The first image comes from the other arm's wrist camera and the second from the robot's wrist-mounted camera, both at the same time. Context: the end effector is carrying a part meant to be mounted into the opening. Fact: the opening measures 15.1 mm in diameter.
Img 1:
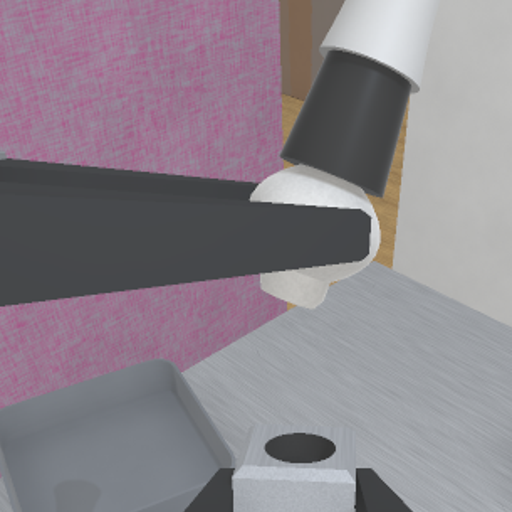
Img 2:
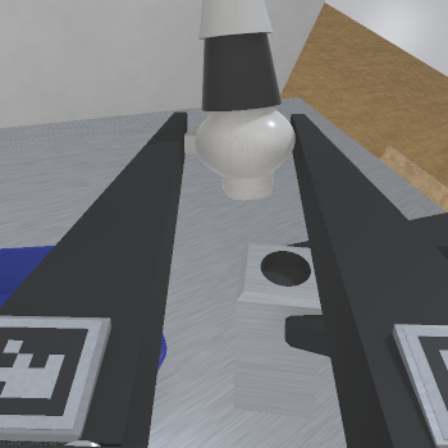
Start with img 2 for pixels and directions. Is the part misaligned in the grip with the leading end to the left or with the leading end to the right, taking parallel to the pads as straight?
Right
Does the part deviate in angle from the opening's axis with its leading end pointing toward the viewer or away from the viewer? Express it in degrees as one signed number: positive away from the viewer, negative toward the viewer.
-19
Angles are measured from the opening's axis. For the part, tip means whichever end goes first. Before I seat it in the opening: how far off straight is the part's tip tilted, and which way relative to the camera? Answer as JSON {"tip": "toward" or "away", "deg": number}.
{"tip": "toward", "deg": 19}
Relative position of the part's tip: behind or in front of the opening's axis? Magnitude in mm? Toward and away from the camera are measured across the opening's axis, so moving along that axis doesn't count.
3.7 mm in front
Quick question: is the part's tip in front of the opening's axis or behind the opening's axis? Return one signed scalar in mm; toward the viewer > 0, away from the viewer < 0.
+3.7
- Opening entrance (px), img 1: (300, 447)
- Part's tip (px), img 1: (288, 298)
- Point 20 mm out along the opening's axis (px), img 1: (301, 355)
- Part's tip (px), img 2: (249, 193)
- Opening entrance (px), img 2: (285, 267)
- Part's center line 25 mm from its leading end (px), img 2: (241, 103)
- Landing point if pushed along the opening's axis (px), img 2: (246, 272)
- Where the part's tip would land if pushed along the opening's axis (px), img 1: (287, 425)
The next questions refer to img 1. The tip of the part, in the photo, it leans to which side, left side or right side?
left
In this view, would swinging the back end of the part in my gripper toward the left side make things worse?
No
